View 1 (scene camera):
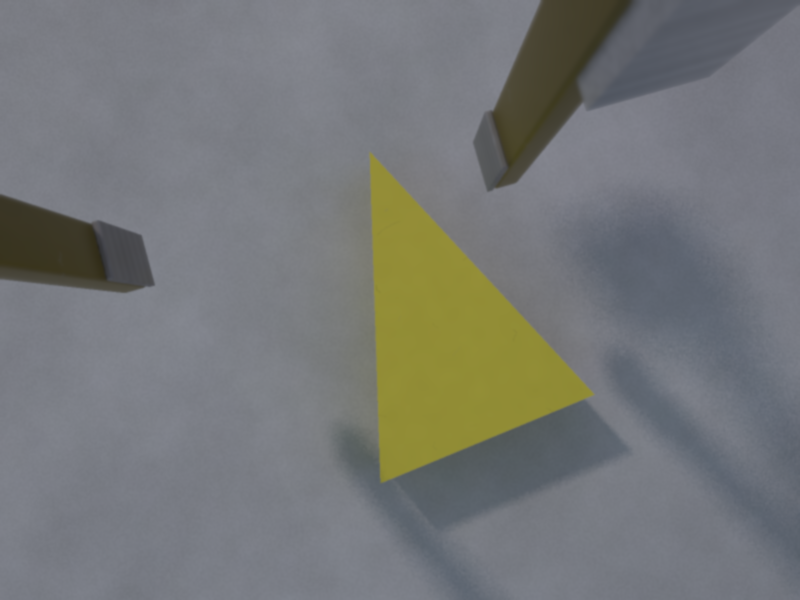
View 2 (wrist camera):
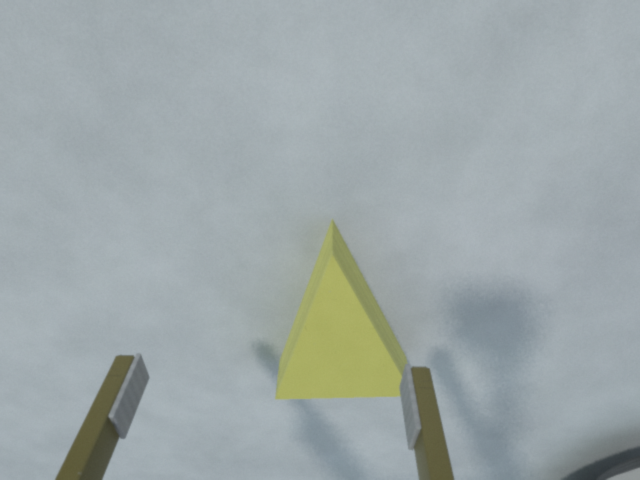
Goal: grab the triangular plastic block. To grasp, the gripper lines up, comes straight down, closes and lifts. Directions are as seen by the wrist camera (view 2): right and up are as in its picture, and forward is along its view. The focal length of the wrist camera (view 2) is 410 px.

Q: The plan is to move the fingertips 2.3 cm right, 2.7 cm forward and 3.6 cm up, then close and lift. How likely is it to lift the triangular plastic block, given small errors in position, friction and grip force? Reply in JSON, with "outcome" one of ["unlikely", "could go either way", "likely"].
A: {"outcome": "likely"}

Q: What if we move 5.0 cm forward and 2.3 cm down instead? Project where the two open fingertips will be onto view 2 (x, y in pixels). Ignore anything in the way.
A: (196, 384) and (378, 391)

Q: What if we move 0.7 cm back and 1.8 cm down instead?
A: (134, 435) and (407, 446)

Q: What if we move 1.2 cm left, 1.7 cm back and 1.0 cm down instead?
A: (73, 424) and (370, 436)

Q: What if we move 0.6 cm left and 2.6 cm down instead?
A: (126, 452) and (382, 462)

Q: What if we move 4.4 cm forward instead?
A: (191, 332) and (380, 339)

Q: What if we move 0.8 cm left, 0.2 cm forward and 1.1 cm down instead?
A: (122, 399) and (373, 409)

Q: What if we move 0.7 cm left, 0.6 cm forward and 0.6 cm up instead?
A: (132, 340) and (377, 350)
